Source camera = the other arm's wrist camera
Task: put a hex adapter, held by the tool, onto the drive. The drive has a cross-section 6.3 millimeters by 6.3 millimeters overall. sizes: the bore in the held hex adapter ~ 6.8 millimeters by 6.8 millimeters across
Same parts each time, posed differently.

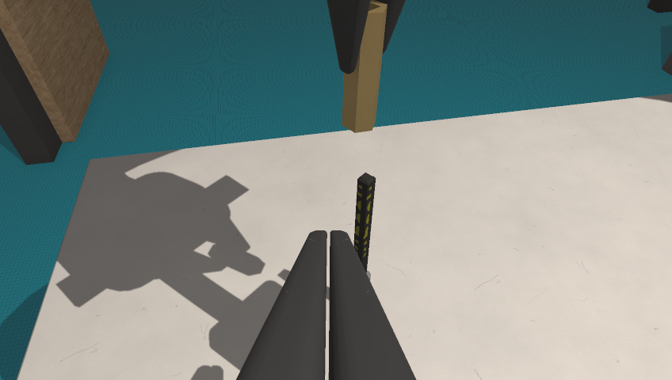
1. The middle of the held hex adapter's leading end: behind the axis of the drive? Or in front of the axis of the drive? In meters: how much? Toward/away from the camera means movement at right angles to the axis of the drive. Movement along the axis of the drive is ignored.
0.0011 m in front
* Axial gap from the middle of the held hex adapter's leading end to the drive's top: 0.0300 m

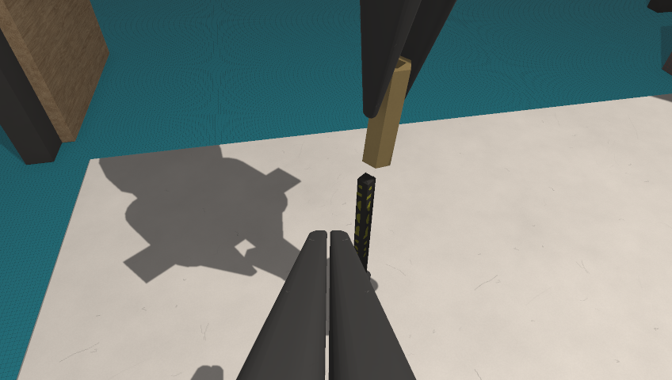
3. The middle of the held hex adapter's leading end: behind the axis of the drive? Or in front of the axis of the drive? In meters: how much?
0.0030 m behind
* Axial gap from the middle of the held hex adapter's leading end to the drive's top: 0.0088 m

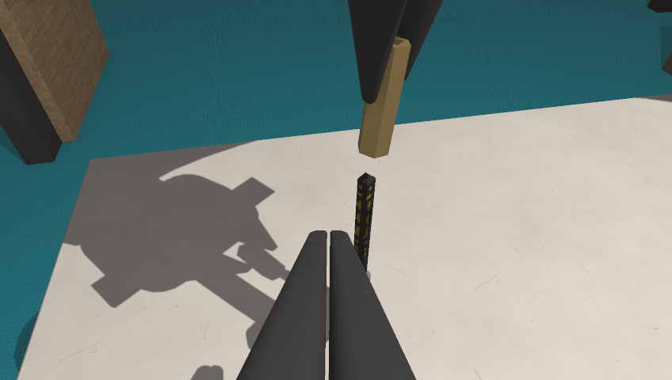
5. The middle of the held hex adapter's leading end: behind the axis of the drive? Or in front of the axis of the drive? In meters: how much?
0.0010 m in front
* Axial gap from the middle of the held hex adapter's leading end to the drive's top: 0.0167 m

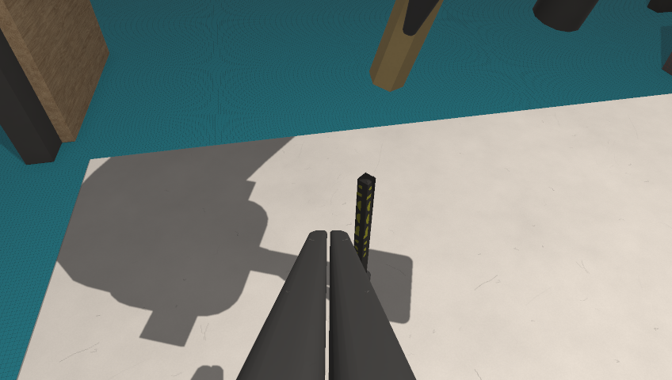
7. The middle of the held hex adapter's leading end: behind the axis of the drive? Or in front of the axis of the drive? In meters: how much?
0.0044 m behind
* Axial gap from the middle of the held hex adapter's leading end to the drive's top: 0.0477 m

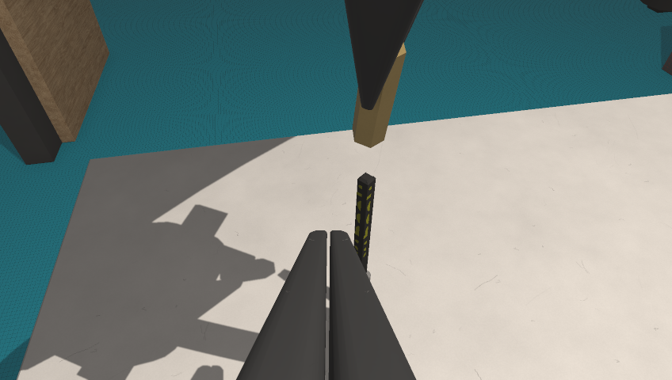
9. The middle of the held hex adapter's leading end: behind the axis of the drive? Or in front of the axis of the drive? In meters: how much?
0.0008 m in front
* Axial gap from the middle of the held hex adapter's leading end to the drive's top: 0.0245 m

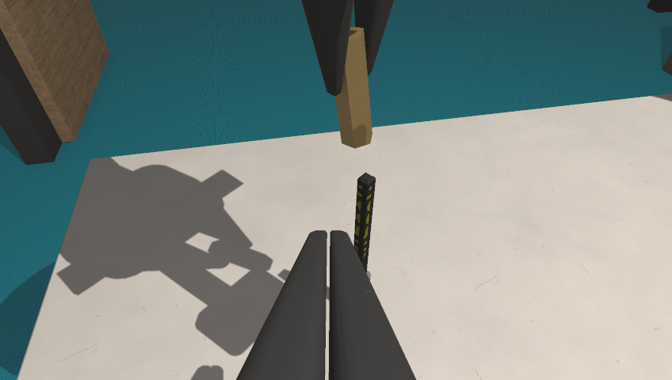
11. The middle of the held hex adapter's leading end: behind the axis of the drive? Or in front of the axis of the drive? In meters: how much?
0.0034 m behind
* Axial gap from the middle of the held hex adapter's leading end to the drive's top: 0.0187 m
